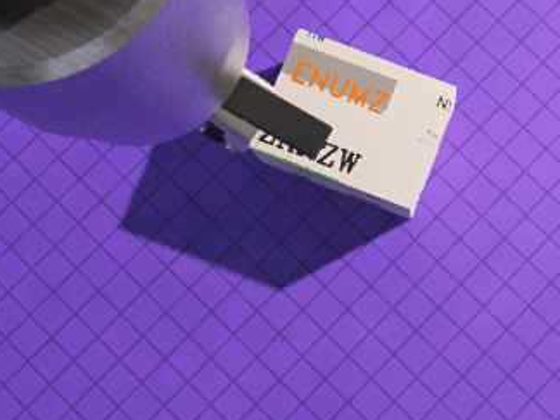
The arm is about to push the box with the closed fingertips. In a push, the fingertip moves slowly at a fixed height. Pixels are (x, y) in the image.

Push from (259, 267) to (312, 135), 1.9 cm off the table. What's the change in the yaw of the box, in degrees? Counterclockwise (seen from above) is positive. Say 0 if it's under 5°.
-18
